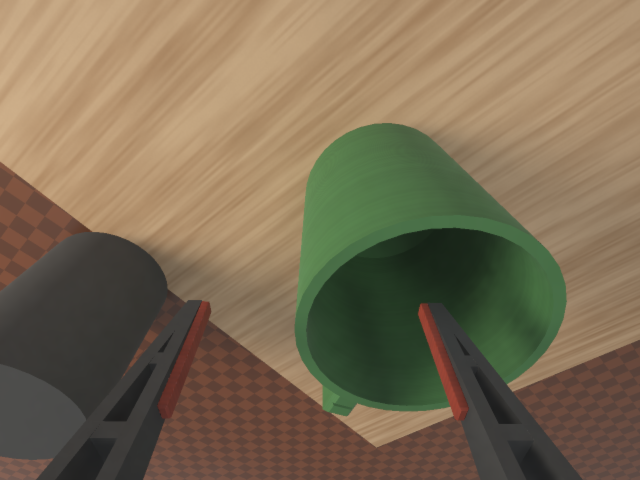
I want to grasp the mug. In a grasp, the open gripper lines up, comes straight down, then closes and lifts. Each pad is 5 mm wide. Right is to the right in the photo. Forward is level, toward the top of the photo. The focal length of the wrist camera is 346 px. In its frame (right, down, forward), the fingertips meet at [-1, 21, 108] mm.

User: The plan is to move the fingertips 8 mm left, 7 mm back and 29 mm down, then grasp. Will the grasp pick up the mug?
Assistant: Yes

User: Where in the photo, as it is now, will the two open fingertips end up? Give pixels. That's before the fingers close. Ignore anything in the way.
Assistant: [214, 269] and [378, 271]

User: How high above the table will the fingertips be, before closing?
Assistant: 61 mm
